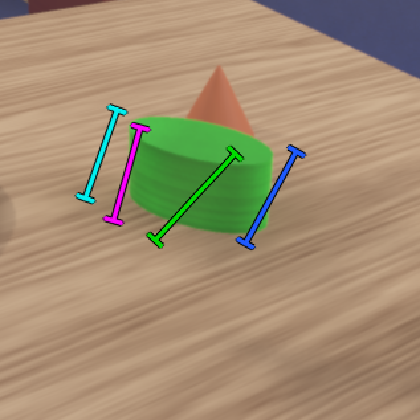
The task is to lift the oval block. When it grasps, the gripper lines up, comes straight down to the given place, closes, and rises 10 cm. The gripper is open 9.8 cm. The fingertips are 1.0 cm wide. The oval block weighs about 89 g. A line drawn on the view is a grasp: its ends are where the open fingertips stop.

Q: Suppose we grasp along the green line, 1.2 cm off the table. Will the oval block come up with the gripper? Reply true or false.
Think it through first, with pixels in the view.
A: Open fingertips: (155, 240) and (235, 153)
Way in: clear.
The fingers overlap it by 2.8 cm from their tips.
Width at the pads: 3.9 cm
Once gripped, the pads press on it head-on.
Weight: about 89 g
Center of mass: (198, 173), 0.3 cm horizontally from the middle of where it's gripped
The pads can hold that.
Answer: true
